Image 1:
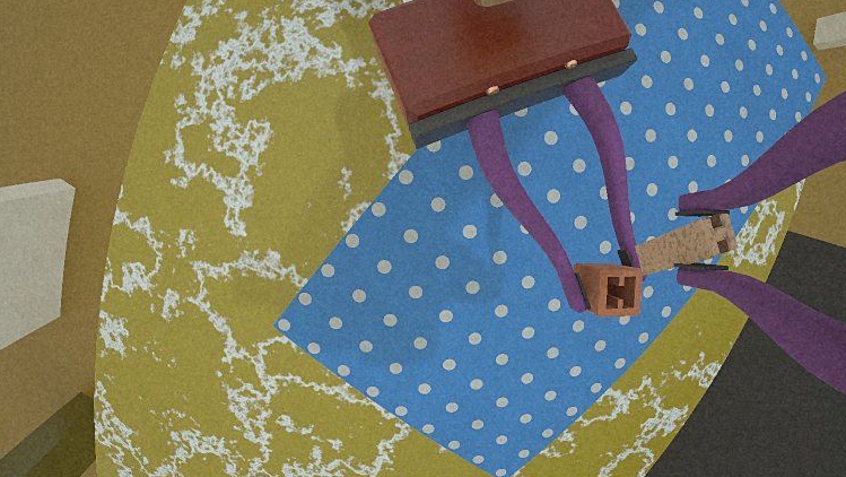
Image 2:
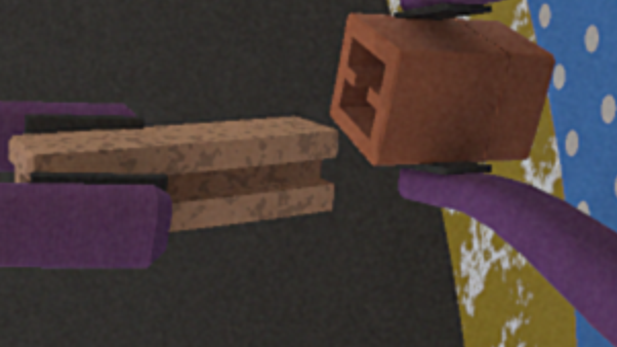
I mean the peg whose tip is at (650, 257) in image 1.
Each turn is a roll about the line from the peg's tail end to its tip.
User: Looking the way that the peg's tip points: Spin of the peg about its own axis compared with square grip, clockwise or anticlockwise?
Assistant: anticlockwise
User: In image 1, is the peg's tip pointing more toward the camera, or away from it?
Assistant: away
